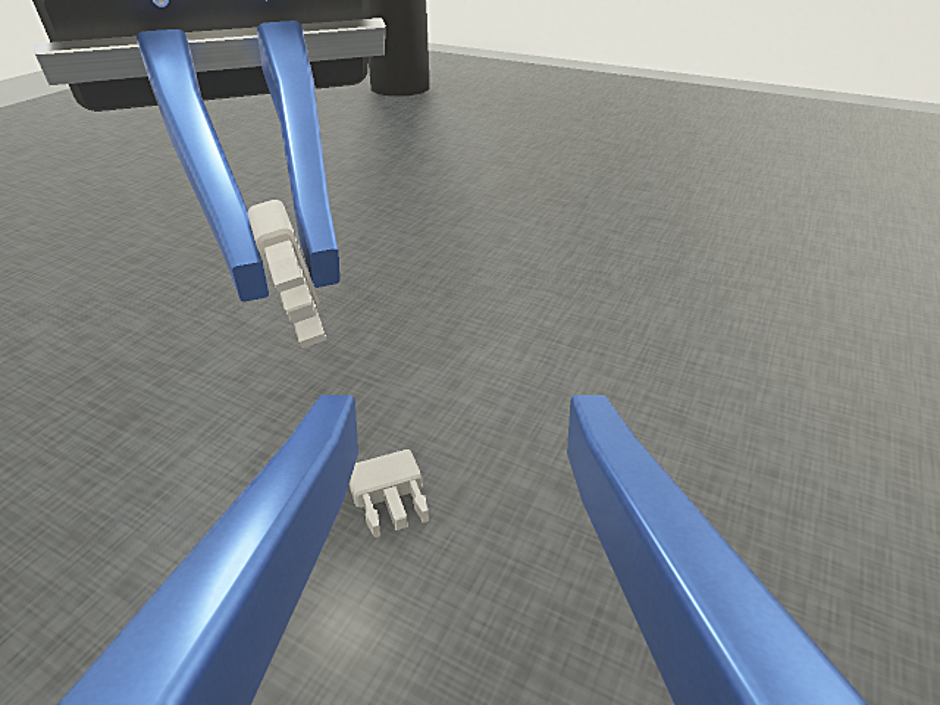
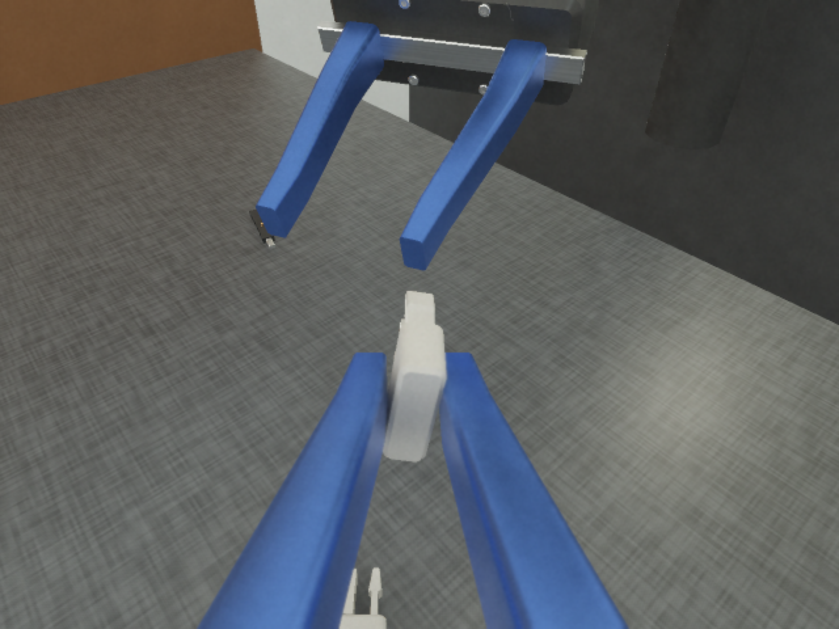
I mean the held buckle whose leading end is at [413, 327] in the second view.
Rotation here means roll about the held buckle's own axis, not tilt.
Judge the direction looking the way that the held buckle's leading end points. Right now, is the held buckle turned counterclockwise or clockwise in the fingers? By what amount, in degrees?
Clockwise, 10 degrees
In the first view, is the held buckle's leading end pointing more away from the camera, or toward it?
Toward
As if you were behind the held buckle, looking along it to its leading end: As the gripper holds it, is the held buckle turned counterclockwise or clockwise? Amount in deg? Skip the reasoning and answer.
Clockwise, 10 degrees
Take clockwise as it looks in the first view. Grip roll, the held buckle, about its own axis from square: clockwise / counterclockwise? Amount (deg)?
Counterclockwise, 10 degrees
